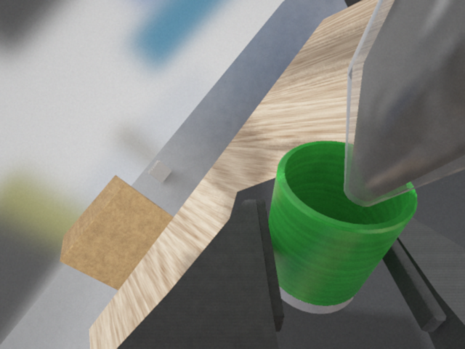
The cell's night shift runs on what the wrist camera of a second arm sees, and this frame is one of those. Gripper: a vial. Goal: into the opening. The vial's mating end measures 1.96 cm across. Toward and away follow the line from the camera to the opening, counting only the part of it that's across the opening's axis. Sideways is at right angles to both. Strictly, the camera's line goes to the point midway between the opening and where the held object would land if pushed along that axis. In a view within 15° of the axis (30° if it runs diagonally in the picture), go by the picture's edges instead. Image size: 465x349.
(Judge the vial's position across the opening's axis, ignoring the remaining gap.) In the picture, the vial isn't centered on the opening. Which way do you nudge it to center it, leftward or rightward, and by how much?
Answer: Leftward, 3.3 mm
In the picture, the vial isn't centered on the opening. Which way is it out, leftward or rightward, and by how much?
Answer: Rightward, 3.3 mm
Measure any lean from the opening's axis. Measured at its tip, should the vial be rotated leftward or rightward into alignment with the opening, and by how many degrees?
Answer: Rightward, 8°
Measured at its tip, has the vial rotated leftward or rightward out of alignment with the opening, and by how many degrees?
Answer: Leftward, 8°
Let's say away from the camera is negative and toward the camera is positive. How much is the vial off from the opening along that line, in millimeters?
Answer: +4.9 mm
